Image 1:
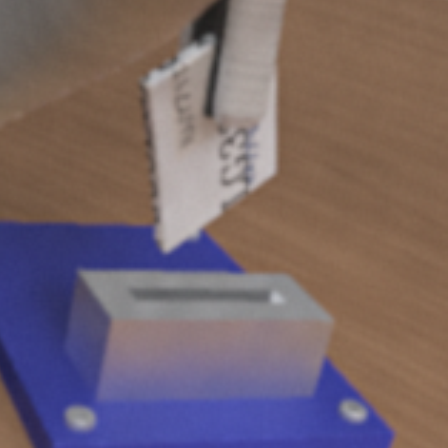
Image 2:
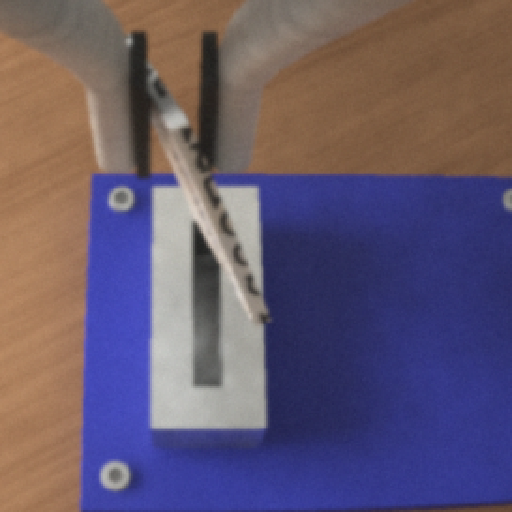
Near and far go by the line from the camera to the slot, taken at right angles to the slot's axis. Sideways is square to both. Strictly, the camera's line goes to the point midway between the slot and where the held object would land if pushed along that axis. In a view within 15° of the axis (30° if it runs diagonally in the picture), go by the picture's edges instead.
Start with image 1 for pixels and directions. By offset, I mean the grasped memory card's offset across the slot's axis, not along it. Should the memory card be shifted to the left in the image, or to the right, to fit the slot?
It should be shifted to the right.
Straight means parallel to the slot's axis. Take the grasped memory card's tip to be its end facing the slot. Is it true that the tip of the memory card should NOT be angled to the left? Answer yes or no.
no
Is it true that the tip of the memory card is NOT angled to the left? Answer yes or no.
yes
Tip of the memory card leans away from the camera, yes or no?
Yes
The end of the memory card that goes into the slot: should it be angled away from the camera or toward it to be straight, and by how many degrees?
Toward the camera, 28.2°
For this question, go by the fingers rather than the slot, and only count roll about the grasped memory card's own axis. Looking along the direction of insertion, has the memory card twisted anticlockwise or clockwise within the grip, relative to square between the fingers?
anticlockwise
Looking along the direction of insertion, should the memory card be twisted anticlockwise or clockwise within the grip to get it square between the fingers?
clockwise
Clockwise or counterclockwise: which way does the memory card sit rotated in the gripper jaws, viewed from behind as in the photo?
Counterclockwise
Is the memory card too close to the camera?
No.
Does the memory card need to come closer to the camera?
Yes.
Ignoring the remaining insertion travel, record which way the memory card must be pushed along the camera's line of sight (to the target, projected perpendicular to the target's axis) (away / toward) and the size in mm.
Toward, 2.6 mm
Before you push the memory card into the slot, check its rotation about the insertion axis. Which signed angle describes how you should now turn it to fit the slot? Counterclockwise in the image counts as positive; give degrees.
-22.0°
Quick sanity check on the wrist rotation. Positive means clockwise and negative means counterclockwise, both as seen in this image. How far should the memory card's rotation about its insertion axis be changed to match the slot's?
22.0°
